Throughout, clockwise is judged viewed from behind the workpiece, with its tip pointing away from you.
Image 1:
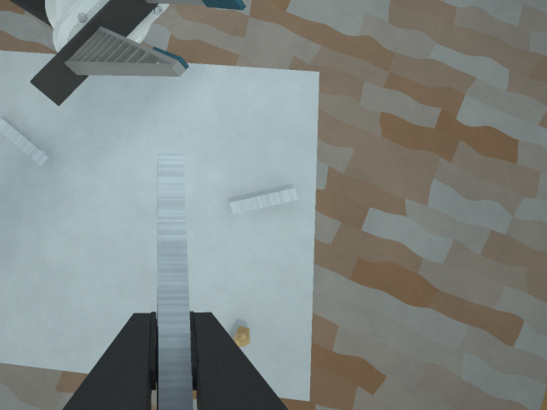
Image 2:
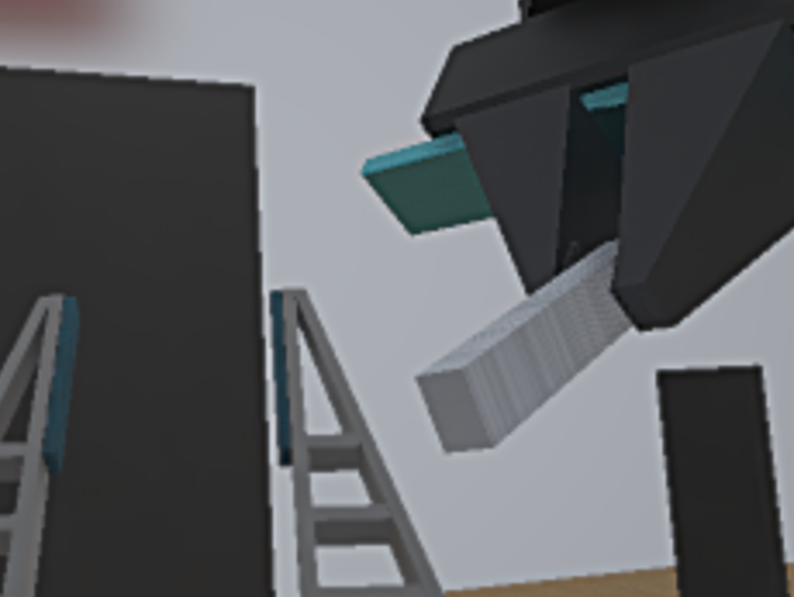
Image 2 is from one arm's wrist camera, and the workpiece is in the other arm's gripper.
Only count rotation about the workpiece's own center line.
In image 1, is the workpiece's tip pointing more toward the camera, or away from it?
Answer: Away

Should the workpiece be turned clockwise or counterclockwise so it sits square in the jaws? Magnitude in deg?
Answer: 4° counterclockwise
